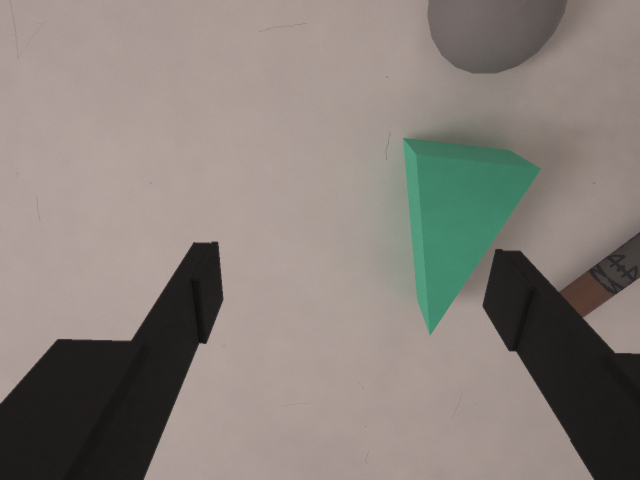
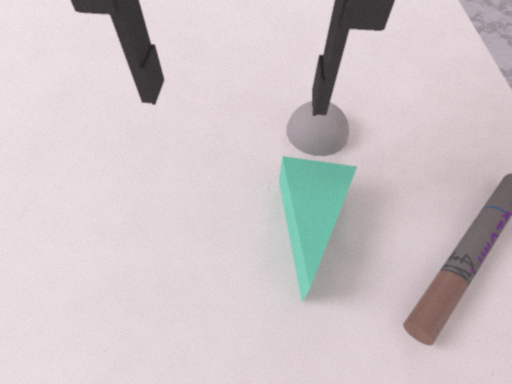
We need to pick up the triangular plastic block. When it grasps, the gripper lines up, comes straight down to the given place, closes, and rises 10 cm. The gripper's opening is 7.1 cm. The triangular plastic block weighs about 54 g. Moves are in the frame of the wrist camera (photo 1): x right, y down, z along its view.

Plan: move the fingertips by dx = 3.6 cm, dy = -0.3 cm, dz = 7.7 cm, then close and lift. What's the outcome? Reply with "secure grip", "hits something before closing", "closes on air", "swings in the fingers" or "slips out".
secure grip

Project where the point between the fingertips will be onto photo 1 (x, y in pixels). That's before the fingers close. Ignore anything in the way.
(419, 254)

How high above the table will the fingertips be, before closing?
2.0 cm

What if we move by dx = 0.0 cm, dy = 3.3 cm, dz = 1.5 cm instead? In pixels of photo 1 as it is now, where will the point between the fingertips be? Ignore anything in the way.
(350, 378)

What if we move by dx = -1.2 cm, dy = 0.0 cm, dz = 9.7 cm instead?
(313, 258)

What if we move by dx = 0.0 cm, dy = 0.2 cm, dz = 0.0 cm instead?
(354, 282)

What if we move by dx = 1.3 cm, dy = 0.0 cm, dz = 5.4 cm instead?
(376, 263)

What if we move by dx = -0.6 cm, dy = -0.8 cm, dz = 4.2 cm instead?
(329, 243)

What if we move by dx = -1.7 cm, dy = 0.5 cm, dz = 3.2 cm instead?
(298, 280)
